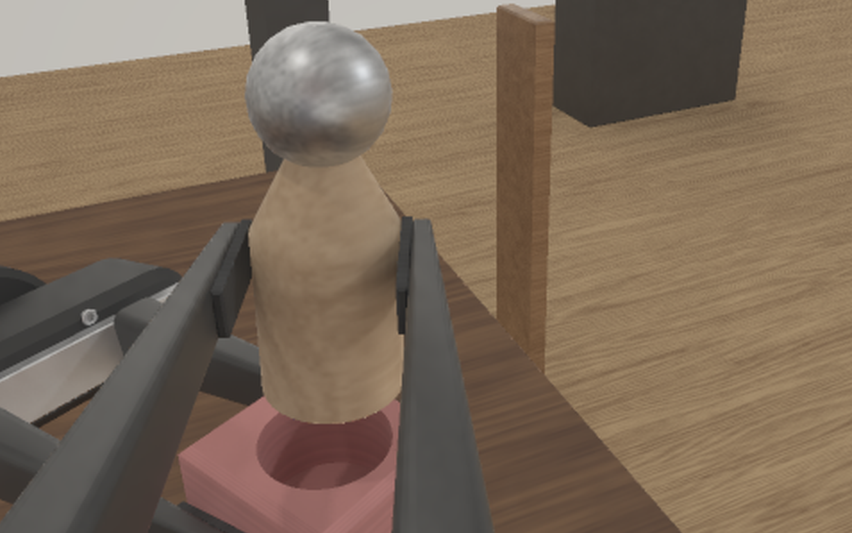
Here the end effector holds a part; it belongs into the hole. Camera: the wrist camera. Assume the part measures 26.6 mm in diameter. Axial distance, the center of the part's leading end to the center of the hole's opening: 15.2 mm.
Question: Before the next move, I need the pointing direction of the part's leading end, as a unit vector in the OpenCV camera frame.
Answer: [0.00, 0.92, 0.38]
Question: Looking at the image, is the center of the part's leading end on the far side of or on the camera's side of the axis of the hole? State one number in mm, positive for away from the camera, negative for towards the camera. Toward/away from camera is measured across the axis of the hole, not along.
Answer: -1.8
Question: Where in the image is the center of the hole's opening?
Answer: (325, 439)
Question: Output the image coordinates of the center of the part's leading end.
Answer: (334, 380)
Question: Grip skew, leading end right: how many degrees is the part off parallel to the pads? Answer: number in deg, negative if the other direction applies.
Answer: -2
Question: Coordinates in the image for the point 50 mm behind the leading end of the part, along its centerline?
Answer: (321, 128)
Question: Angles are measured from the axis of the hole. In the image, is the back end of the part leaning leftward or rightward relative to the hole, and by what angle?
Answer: Rightward, 2°
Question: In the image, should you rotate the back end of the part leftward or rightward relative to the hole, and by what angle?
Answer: Leftward, 2°
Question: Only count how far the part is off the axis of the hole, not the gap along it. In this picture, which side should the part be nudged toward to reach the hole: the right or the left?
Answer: It should be nudged toward the left.
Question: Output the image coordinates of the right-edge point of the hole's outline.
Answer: (392, 429)
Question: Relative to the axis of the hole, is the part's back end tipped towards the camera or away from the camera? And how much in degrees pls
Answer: Away, 2 deg
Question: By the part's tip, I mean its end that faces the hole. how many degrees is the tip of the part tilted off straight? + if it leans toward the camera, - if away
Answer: +2°
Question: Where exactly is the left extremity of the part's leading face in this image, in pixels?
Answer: (265, 387)
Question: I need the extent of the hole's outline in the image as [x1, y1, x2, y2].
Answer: [256, 395, 392, 489]
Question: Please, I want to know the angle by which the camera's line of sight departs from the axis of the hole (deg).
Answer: 49 deg
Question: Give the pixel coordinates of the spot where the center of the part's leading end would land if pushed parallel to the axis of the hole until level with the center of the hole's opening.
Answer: (339, 443)
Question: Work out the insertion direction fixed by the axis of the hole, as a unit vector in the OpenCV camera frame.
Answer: [0.02, 0.91, 0.41]
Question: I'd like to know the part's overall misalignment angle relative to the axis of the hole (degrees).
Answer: 3 deg
